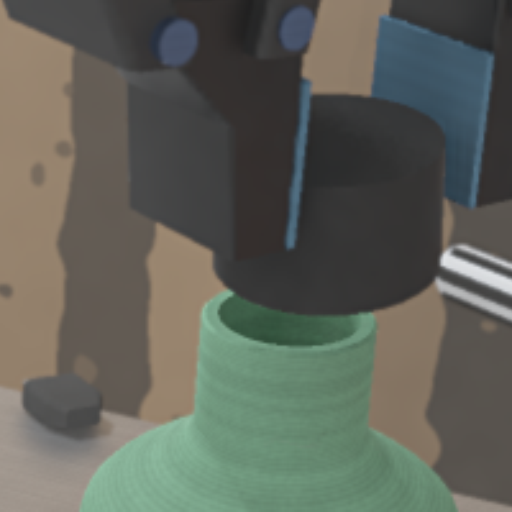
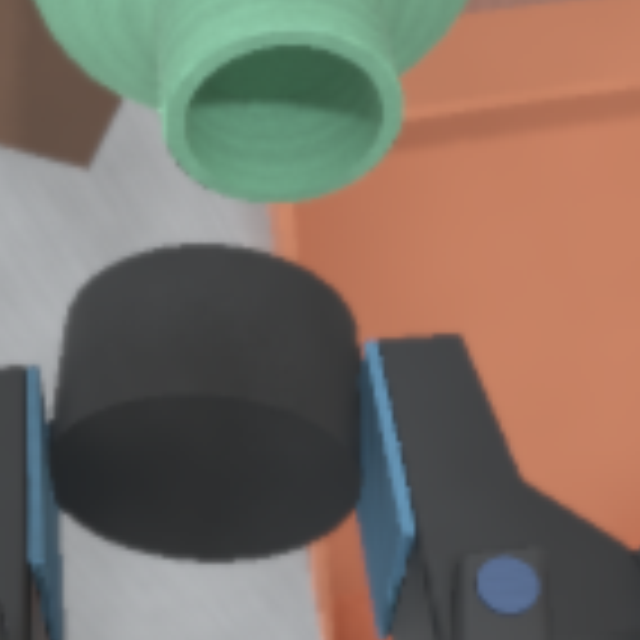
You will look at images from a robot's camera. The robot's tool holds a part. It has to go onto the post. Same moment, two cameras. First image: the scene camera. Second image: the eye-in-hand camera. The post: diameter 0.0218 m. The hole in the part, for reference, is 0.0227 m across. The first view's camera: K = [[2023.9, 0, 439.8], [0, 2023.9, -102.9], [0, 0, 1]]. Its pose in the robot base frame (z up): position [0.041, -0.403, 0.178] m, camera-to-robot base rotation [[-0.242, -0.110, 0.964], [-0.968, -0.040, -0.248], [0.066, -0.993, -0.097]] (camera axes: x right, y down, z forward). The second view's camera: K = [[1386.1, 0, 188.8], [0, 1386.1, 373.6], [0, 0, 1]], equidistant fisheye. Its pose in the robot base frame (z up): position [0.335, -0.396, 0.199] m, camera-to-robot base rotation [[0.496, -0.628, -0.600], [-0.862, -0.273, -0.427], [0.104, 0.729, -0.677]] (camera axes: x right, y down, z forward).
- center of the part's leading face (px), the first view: (327, 261)
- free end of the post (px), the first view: (290, 315)
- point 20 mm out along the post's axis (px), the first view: (303, 162)
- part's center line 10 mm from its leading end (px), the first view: (328, 182)
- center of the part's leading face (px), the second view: (211, 339)
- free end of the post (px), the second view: (284, 122)
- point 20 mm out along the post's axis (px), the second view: (308, 292)
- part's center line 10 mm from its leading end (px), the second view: (205, 432)
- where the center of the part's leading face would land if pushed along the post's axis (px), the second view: (202, 229)
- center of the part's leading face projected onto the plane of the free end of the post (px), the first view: (317, 370)

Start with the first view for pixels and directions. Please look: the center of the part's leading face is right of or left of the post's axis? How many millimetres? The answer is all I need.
3.9 mm right

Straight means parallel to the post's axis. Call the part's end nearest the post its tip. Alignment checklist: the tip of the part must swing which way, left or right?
left

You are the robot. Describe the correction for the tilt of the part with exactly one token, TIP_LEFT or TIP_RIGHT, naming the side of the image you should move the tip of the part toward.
TIP_LEFT

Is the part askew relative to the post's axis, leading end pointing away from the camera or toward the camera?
away

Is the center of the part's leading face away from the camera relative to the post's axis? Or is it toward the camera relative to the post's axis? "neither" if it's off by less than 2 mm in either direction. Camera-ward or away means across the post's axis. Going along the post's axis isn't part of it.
toward

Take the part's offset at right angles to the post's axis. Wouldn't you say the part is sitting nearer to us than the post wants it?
Yes

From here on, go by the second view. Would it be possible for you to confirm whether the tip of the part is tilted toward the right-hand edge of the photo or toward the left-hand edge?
It is tilted toward the right-hand edge.

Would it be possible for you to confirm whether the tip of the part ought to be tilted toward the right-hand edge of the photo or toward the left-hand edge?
It ought to be tilted toward the left-hand edge.
